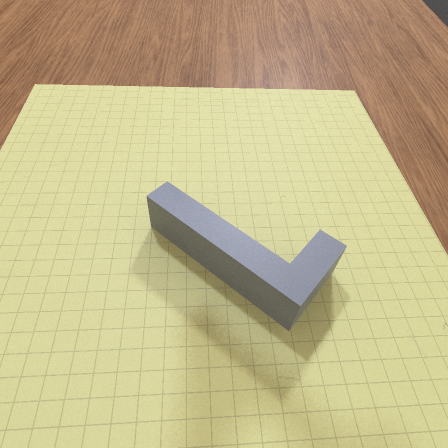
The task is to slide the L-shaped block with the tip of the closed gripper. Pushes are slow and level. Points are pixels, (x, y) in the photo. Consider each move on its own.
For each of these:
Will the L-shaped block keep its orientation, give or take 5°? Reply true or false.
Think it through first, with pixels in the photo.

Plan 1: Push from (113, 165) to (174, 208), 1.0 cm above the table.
Center of mass: (243, 255)
Looking along the push, its line passes 0.1 cm left of the center of mass.
That leaves almost no lever to turn it.
Answer: true

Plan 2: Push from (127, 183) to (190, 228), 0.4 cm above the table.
Center of mass: (243, 255)
Looking along the push, its line passes 0.1 cm right of the center of mass.
That leaves almost no lever to turn it.
Answer: true

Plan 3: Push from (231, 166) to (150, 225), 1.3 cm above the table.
Center of mass: (243, 255)
Looking along the push, its line passes 4.8 cm right of the center of mass.
Pushing on the right turns it counterclockwise.
Answer: false

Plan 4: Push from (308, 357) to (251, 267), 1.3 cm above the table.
Center of mass: (243, 255)
The line of the push goes through the center of mass.
The fingertip meets that side 62° from head-on, so it slides along it, and the force ends up right of the center of mass.
That turns it counterclockwise.
Answer: false

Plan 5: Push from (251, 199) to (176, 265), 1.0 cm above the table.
Center of mass: (243, 255)
Looking along the push, its line passes 2.1 cm right of the center of mass.
Pushing on the right turns it counterclockwise.
Answer: false

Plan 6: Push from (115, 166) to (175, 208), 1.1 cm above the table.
Center of mass: (243, 255)
Looking along the push, its line passes 0.1 cm left of the center of mass.
That leaves almost no lever to turn it.
Answer: true
